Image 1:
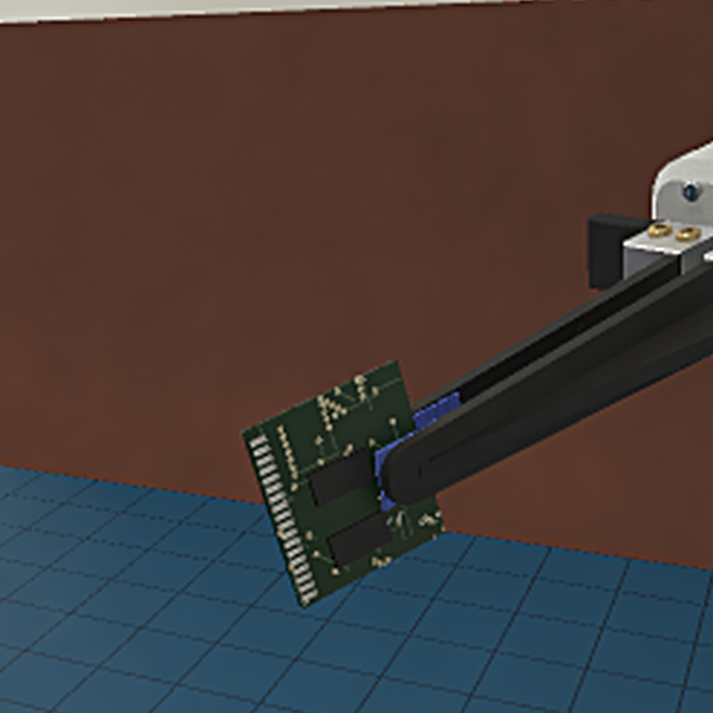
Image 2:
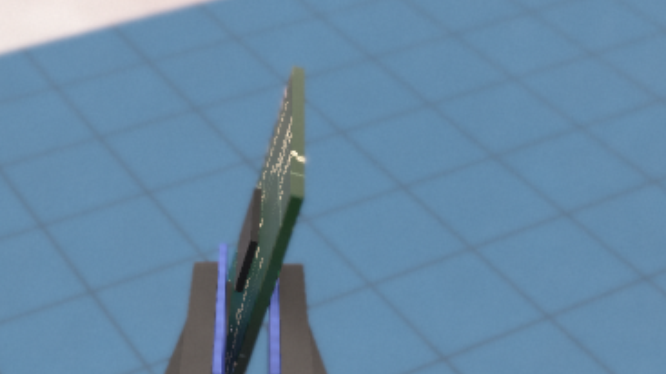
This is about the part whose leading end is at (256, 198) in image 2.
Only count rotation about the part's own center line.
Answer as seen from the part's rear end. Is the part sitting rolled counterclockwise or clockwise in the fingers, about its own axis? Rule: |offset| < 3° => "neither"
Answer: clockwise

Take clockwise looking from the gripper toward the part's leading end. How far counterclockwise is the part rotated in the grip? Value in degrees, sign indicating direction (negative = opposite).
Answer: -15

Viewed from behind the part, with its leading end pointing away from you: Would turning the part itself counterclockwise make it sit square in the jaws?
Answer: yes

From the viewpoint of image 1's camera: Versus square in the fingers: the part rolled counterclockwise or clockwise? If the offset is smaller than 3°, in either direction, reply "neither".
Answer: counterclockwise
